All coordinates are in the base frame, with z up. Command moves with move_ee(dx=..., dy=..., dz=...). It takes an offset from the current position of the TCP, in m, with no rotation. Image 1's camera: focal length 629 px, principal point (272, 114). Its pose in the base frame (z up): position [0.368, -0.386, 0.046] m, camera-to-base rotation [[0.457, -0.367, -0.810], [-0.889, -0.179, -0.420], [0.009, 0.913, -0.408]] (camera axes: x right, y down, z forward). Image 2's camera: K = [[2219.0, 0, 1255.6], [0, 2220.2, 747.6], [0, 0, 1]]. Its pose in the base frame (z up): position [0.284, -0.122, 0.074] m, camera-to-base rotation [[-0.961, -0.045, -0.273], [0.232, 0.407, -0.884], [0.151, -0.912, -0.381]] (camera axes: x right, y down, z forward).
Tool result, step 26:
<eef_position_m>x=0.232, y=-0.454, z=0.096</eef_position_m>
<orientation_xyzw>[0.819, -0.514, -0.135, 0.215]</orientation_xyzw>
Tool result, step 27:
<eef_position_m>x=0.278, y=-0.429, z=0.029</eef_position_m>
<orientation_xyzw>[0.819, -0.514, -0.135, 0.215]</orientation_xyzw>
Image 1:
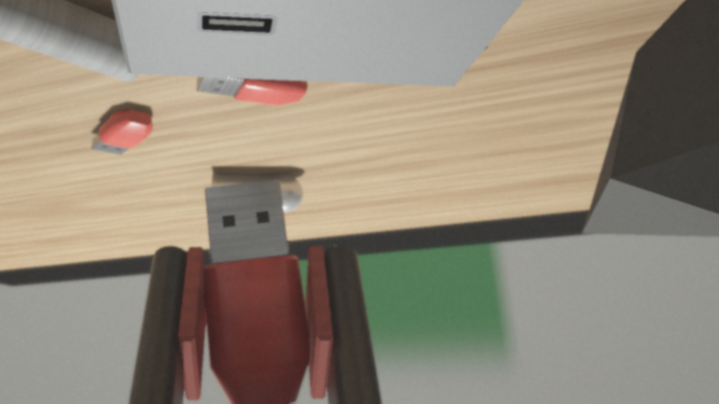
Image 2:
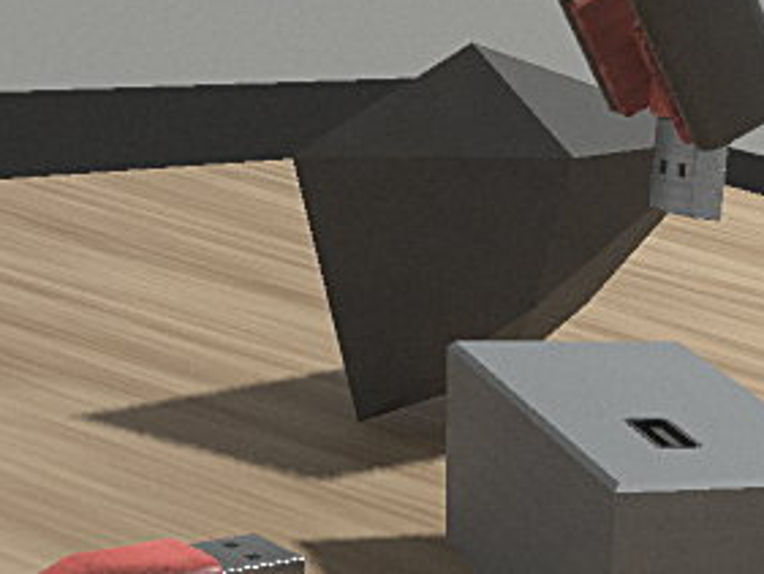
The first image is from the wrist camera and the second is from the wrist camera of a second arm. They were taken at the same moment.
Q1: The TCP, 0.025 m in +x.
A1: move_ee(dx=0.025, dy=0.000, dz=0.000)

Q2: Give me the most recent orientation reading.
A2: [0.819, -0.514, -0.135, 0.215]

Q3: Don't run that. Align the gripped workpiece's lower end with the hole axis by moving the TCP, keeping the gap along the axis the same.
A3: move_ee(dx=0.001, dy=0.002, dz=0.000)
